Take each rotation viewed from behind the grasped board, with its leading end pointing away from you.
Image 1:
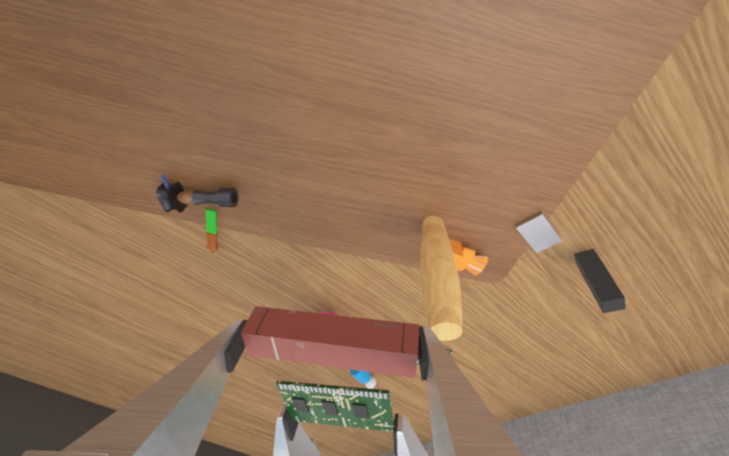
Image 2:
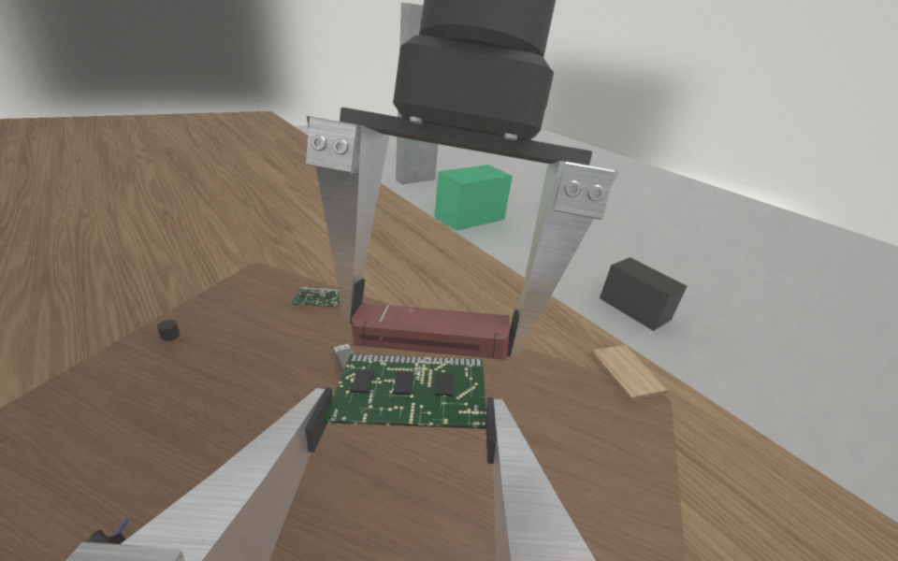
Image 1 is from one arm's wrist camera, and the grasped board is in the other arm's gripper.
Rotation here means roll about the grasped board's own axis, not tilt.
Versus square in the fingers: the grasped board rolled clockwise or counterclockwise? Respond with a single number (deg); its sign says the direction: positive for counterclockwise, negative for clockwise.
0
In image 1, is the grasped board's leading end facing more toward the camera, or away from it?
toward
